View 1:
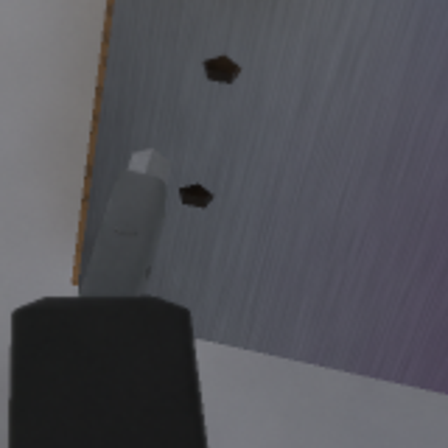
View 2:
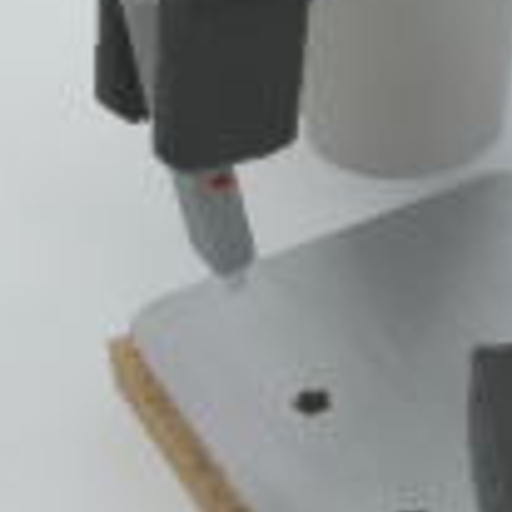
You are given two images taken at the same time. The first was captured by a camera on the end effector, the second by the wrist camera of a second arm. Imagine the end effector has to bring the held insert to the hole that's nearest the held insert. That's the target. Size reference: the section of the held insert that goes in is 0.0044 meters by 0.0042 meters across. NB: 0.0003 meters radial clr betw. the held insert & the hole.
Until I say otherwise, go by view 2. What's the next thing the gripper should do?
Tilt the held insert's back end 6° to the right and 3° away from the viewer, pivoting on its tip. Turn it 4° clockwise, as seen from its back end. Move the held insert 8 mm to the right and 1 mm toward the viewer. Then guide it straight in.
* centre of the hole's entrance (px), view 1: (221, 69)
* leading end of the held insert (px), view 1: (152, 161)
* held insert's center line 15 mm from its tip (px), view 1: (118, 276)
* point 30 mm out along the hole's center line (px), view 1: (205, 275)
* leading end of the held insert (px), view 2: (232, 283)
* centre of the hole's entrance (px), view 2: (312, 402)
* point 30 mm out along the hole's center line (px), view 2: (294, 211)
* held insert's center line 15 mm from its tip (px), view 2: (206, 187)
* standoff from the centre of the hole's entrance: 20 mm
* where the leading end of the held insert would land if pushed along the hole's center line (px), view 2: (247, 405)
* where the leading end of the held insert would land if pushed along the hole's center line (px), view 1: (169, 37)
